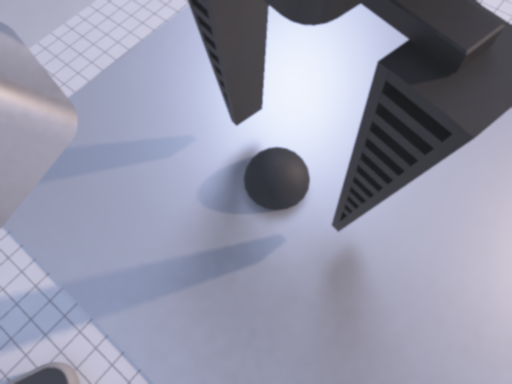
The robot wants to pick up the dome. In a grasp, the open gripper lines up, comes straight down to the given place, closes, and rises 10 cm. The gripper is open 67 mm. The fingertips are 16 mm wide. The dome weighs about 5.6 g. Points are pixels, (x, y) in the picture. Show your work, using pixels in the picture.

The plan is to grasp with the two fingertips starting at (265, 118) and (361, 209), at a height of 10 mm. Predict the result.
Way in: clear.
The fingers overlap it by 5 mm from their tips.
They meet a corner or a slope.
That's too steep for friction to hold.
Answer: It slips out as the fingers close.
